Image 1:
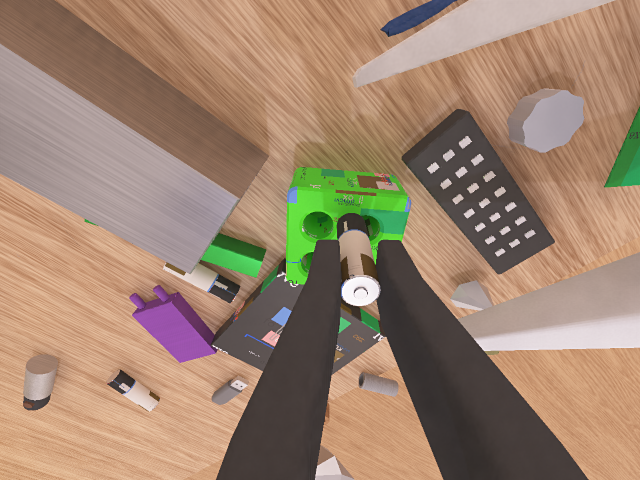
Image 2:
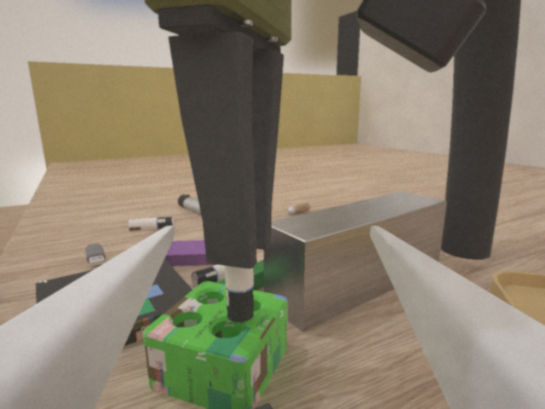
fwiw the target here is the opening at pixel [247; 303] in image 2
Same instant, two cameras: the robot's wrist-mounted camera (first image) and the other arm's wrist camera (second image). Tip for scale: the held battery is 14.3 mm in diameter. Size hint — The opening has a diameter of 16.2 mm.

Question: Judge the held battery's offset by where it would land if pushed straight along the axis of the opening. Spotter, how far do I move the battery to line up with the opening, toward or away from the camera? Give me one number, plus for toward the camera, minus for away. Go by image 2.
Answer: -16 mm
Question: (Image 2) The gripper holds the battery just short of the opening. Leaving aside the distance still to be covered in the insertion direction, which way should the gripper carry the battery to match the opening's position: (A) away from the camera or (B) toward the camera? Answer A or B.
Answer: A
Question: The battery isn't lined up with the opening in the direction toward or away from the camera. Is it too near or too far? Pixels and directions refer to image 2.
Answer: Too near
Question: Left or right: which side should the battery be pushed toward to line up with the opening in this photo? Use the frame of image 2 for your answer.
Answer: right
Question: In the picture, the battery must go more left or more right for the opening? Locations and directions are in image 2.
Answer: More right
